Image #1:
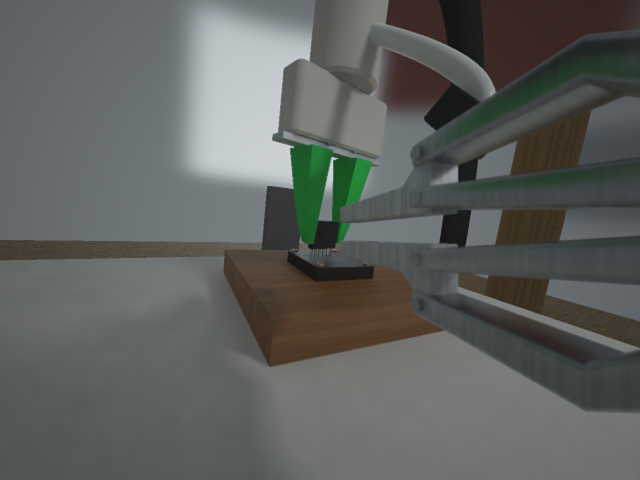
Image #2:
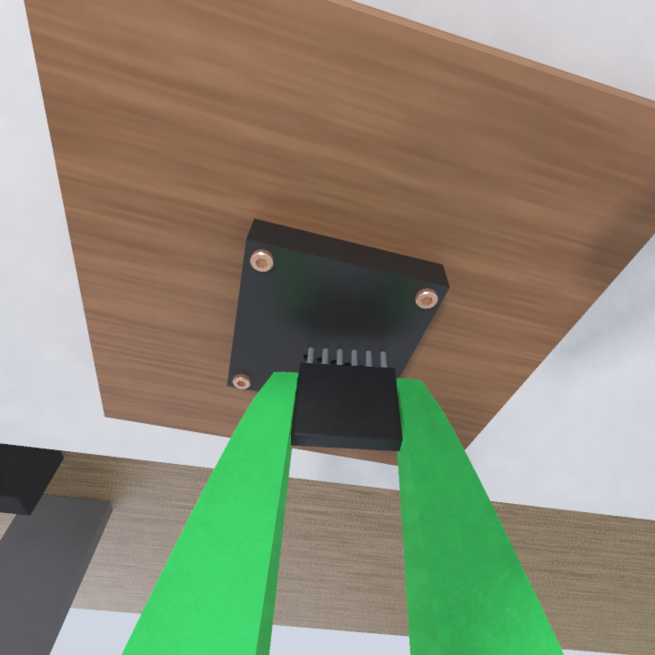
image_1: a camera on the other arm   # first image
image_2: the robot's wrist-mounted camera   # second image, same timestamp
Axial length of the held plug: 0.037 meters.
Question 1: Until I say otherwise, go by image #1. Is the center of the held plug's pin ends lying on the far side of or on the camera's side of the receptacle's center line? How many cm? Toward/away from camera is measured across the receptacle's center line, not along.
Camera's side, 0.65 cm
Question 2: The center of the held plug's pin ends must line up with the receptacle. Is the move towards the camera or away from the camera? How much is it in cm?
Away, 0.65 cm
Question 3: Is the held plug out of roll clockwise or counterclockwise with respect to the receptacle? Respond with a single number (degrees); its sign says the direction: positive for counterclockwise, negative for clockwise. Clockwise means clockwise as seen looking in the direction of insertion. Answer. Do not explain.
+12
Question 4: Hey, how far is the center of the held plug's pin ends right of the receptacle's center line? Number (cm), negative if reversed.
+0.35
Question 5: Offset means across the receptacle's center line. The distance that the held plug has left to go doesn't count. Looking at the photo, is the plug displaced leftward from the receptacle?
No
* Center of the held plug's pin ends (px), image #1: (320, 257)
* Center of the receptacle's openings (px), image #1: (317, 255)
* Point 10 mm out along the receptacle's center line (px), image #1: (318, 246)
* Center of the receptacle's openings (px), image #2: (341, 364)
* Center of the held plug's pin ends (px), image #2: (347, 351)
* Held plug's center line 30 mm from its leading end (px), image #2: (346, 422)
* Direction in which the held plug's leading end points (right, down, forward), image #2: [0.03, -0.64, 0.77]
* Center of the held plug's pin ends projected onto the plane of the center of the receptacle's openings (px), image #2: (347, 351)
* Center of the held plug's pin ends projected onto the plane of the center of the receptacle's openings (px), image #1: (320, 257)
